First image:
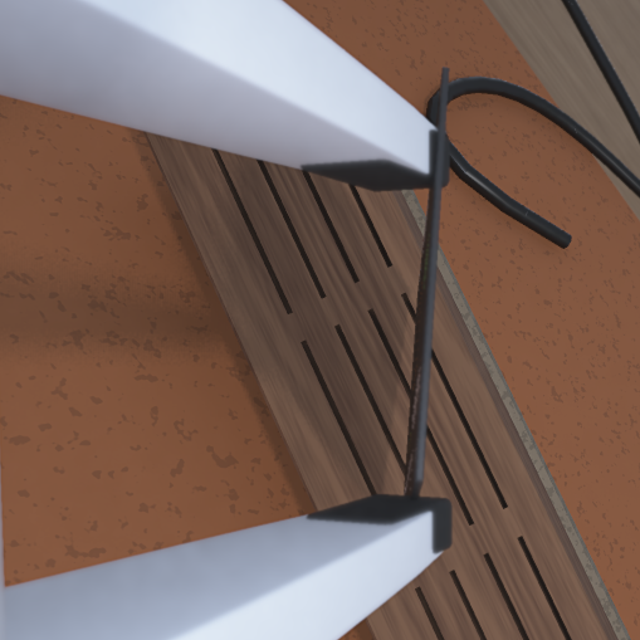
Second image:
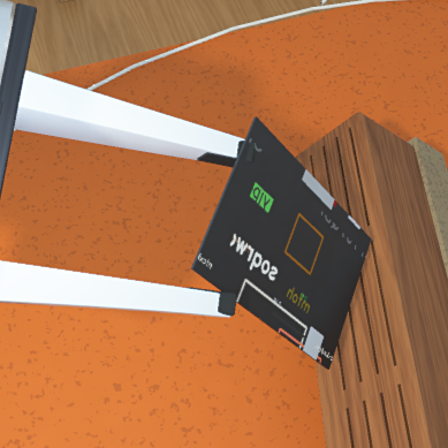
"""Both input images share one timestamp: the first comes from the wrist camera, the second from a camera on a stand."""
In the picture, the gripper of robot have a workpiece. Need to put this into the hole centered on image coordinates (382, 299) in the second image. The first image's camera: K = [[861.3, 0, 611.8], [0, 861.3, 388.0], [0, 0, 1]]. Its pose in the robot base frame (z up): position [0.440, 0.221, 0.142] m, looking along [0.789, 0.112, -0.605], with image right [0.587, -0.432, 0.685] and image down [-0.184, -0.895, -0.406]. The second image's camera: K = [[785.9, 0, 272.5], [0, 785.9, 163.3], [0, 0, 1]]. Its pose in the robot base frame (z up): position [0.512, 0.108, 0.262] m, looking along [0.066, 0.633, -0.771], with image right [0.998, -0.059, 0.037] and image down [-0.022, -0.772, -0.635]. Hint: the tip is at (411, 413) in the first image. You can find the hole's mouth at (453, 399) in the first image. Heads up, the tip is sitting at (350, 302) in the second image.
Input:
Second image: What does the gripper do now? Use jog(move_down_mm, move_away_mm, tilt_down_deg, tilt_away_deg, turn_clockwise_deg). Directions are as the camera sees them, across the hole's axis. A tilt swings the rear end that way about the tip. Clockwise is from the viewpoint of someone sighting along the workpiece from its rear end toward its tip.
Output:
jog(-6.0, -6.1, 11, 11, -28)
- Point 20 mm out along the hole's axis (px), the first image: (437, 389)
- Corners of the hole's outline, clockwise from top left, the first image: (402, 298), (407, 296), (506, 502), (501, 504)
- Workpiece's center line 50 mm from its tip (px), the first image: (421, 346)
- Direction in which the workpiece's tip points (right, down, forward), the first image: [-0.25, 0.24, 0.94]
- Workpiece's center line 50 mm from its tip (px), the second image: (284, 242)
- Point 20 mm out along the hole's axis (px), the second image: (347, 283)
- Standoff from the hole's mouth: 9 mm
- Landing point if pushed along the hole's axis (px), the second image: (366, 309)
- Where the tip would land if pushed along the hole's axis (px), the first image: (419, 417)

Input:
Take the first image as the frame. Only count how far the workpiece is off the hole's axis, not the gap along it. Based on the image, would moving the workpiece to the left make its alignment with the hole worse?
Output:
Yes

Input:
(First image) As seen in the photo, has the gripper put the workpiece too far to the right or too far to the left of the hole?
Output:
It has put it too far to the left.
